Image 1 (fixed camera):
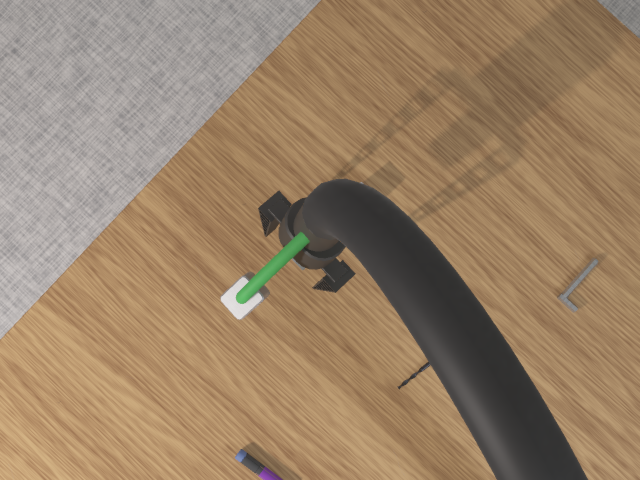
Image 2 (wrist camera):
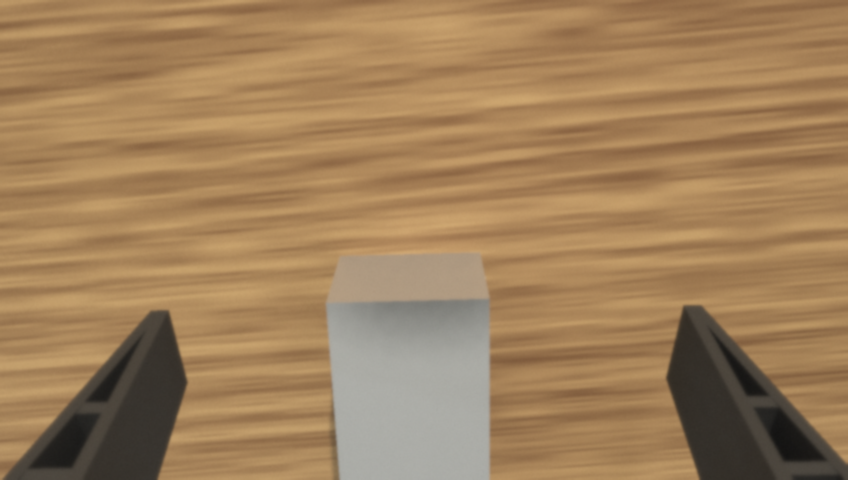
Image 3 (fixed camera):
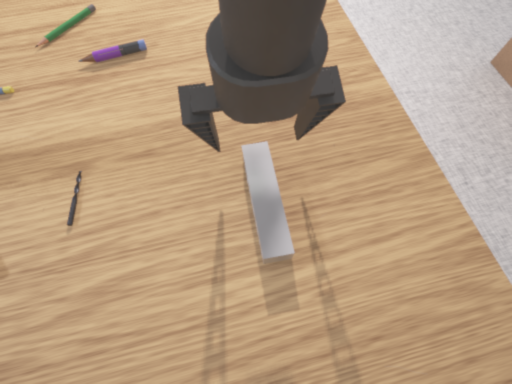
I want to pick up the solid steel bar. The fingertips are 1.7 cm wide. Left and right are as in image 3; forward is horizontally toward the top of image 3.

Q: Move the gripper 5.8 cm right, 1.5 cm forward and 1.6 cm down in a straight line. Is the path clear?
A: No.
